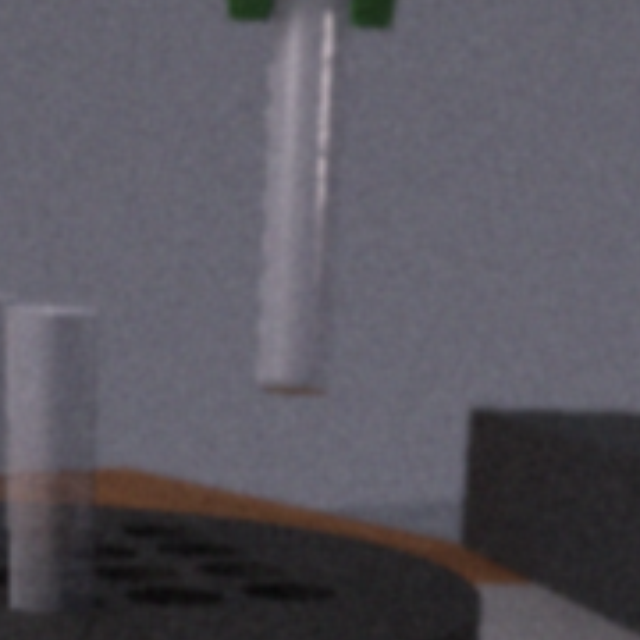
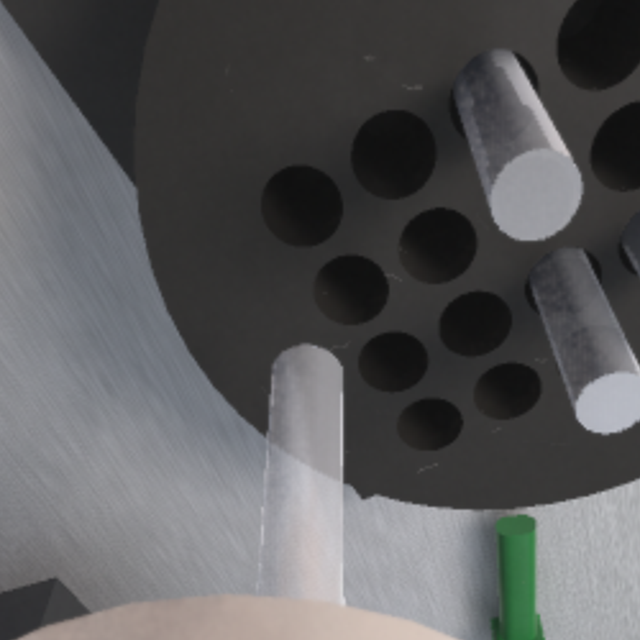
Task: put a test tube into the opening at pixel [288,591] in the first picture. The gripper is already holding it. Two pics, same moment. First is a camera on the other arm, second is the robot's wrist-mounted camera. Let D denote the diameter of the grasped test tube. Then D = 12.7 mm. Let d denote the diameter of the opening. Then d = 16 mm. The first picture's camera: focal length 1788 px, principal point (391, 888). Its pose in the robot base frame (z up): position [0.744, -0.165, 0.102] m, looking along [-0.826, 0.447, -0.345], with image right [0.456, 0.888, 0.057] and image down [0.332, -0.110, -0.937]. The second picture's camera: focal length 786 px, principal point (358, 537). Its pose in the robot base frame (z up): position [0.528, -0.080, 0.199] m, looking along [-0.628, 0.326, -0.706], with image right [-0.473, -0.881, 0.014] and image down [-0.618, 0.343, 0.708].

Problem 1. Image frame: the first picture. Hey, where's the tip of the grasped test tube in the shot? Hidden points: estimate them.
(295, 391)
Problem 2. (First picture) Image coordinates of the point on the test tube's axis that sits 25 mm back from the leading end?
(302, 235)
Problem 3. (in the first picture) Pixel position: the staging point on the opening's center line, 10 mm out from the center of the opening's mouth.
(291, 530)
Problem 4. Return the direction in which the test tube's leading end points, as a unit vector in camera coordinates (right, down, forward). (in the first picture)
[-0.06, 0.98, 0.18]
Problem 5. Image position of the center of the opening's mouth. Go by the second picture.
(302, 207)
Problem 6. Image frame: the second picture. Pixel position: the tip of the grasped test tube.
(307, 369)
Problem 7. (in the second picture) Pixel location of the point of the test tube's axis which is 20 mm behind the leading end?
(304, 451)
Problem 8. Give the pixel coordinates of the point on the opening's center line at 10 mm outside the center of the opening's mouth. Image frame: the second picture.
(300, 229)
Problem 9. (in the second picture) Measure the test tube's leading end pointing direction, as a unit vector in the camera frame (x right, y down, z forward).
[-0.02, -0.82, 0.58]
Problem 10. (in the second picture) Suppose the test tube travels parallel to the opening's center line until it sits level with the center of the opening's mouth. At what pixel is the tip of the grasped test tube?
(312, 288)
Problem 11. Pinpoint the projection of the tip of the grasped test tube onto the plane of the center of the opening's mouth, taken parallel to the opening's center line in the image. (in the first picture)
(288, 573)
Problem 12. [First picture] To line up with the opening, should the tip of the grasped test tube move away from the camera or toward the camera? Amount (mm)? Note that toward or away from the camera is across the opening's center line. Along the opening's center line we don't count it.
16.9 mm toward
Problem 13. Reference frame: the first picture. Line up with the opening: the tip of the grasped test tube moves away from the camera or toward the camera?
toward
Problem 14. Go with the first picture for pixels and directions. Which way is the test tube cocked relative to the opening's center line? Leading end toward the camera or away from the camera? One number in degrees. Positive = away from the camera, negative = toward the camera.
-10
